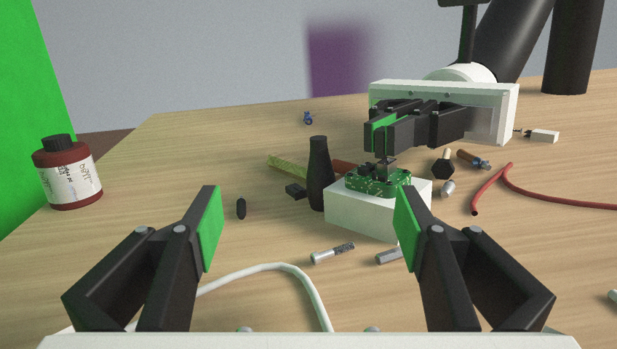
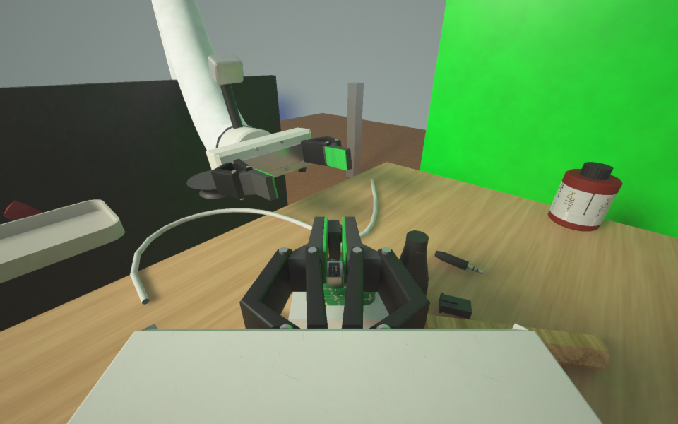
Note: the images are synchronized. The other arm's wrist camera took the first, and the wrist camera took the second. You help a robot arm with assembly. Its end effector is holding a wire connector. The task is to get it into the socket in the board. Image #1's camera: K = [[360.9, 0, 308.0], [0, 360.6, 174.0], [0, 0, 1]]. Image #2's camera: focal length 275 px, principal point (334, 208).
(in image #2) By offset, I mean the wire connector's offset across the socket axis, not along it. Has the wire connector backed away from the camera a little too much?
Yes
